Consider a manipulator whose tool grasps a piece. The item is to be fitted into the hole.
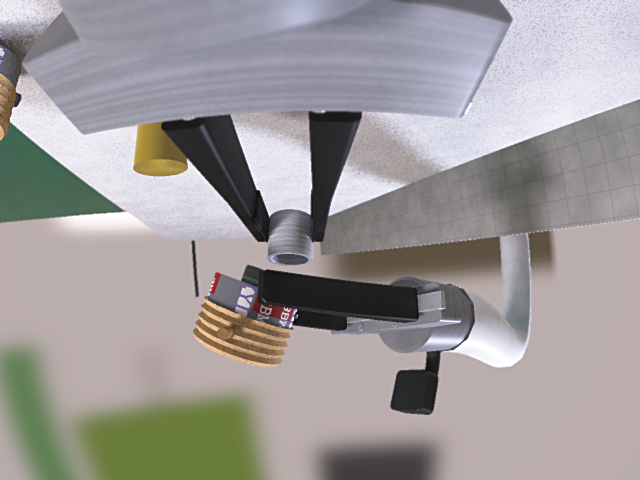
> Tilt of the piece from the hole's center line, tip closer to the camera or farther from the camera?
Closer
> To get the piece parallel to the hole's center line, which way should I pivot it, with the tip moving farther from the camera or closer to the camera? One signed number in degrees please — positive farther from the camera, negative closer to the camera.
11
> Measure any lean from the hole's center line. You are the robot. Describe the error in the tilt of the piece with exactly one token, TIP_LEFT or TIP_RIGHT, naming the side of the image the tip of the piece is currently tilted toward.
TIP_RIGHT
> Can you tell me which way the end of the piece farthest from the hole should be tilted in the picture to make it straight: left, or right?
Right
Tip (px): (263, 270)
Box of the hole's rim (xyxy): [271, 254, 307, 264]
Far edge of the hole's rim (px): (288, 264)
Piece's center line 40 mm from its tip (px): (240, 337)
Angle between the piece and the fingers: 99°
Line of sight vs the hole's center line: 73°
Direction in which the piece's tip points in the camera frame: [0.32, -0.93, 0.20]
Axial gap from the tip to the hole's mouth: 7.4 mm
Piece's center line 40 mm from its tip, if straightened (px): (260, 342)
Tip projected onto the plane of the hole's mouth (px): (264, 258)
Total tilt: 20°
